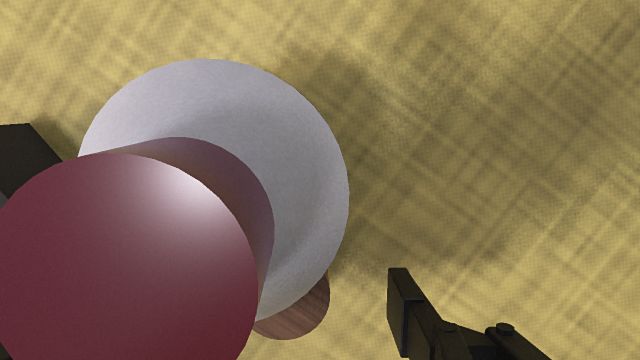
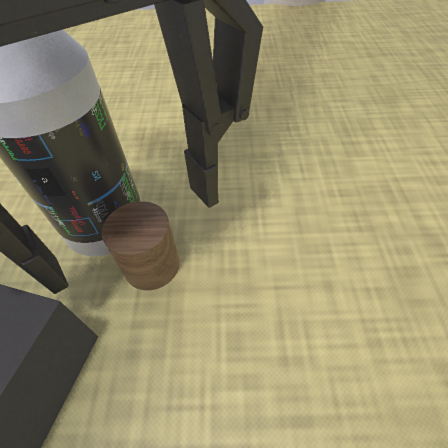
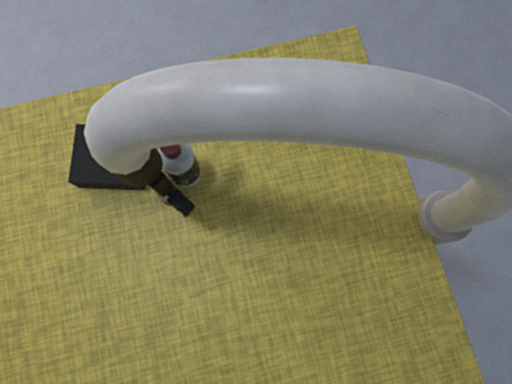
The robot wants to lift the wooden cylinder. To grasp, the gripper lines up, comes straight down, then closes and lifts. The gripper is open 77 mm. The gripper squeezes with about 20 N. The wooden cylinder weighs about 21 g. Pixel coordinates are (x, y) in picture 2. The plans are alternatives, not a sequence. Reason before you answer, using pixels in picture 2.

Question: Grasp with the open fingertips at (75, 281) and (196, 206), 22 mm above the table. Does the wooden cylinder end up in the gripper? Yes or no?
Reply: Way in: clear.
The fingers overlap it by 16 mm from their tips.
Width at the pads: 33 mm
Once gripped, the pads press on it head-on.
Weight: about 21 g
Center of mass: (144, 247), 3 mm horizontally from the middle of where it's gripped
The pads can hold that.
Answer: Yes

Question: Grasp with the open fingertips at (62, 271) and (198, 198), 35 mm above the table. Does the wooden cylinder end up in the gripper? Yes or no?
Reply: Way in: clear.
The fingers overlap it by 4 mm from their tips.
Width at the pads: 33 mm
Once gripped, the pads press on it head-on.
Weight: about 21 g
Center of mass: (144, 247), 0 mm horizontally from the middle of where it's gripped
The pads can hold that.
Answer: Yes
